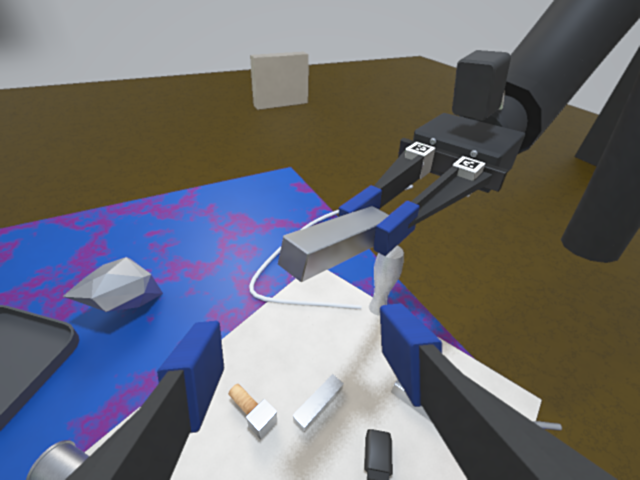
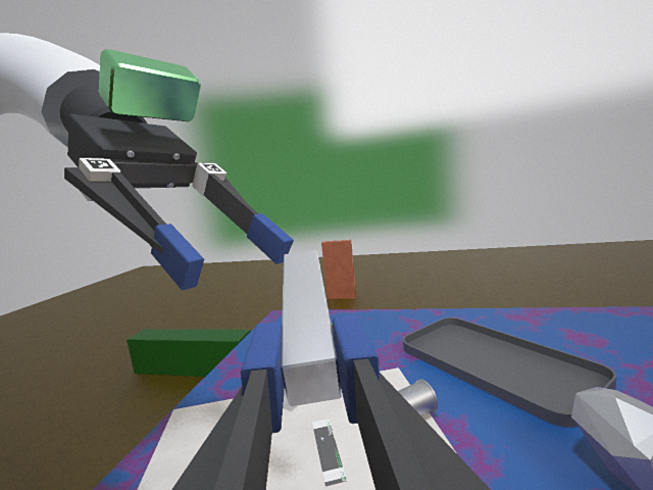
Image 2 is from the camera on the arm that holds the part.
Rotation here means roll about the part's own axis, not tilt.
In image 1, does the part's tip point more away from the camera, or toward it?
toward
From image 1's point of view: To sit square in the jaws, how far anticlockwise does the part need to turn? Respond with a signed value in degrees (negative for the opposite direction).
4
